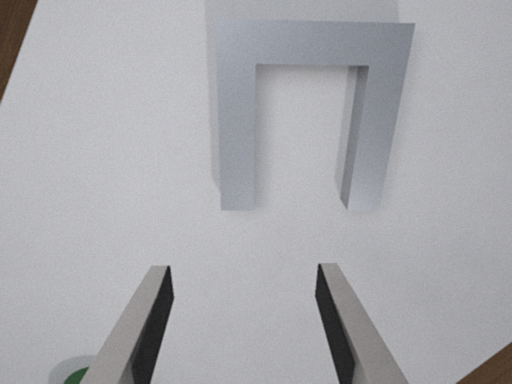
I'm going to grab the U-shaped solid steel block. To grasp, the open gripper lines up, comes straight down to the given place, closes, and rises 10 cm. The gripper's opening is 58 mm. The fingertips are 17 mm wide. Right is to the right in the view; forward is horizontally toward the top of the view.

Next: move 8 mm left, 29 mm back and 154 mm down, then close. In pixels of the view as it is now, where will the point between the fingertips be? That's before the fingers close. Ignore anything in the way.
(235, 190)

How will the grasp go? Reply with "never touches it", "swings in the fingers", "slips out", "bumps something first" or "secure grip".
swings in the fingers
